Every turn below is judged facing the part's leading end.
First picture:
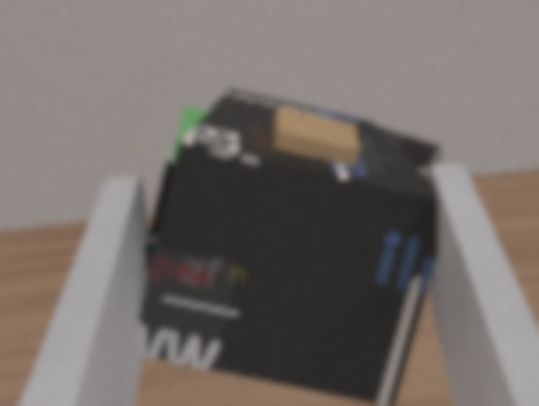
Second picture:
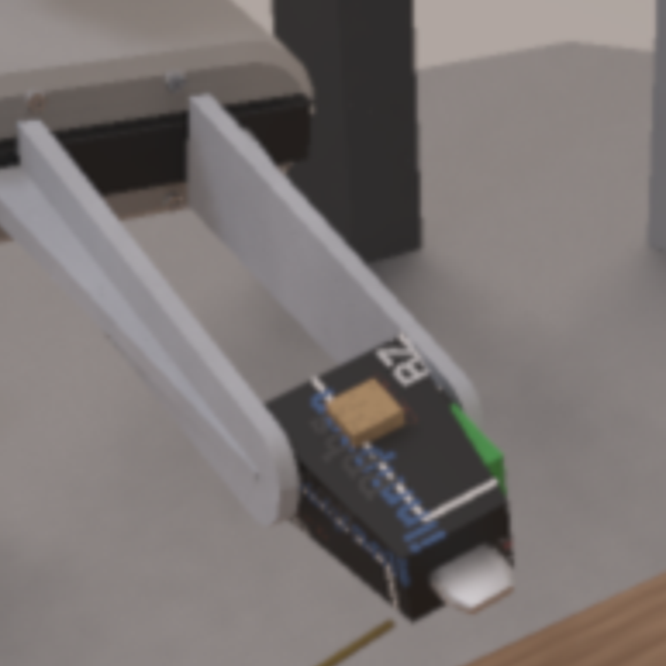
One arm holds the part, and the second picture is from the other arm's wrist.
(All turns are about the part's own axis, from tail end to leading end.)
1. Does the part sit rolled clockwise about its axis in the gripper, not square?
No

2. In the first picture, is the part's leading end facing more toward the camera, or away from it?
Away
